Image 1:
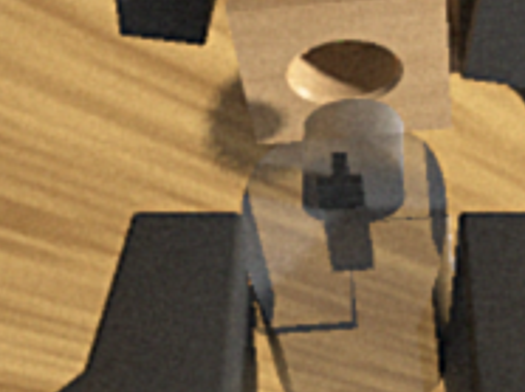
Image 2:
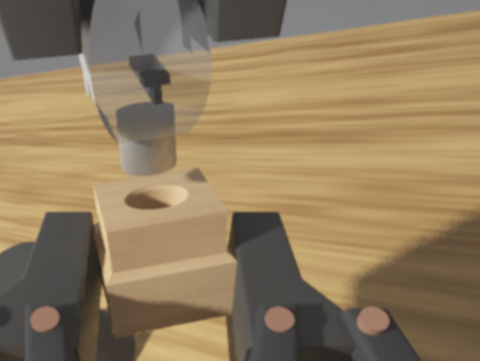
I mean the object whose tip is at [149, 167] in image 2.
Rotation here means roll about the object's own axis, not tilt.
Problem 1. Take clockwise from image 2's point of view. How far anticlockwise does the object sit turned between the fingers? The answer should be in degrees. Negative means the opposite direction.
6
